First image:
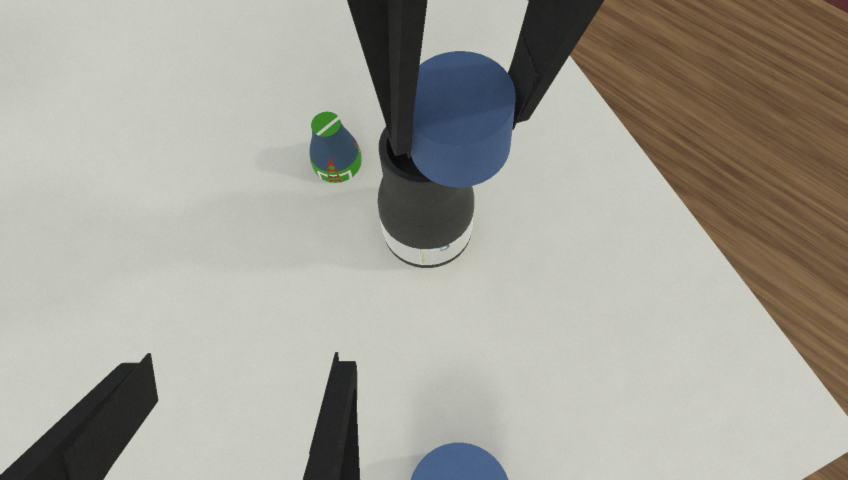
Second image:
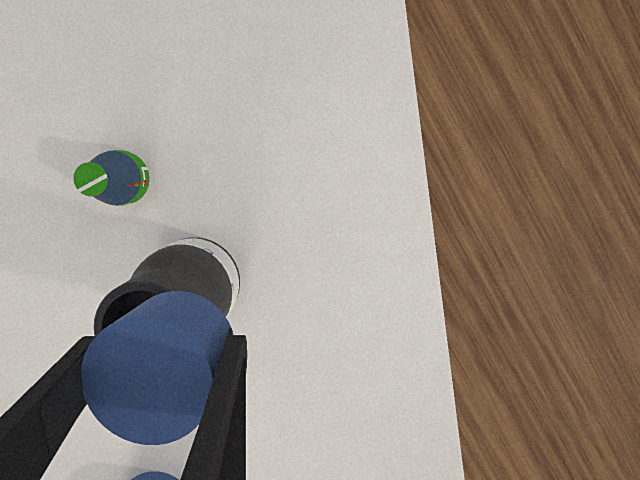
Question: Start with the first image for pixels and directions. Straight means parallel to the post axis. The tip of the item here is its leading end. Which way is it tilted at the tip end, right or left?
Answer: right
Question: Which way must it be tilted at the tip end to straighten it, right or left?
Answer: left
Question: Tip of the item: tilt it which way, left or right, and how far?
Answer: 3° to the left
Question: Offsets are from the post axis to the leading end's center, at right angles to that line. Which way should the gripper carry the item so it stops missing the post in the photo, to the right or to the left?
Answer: It should carry it to the left.
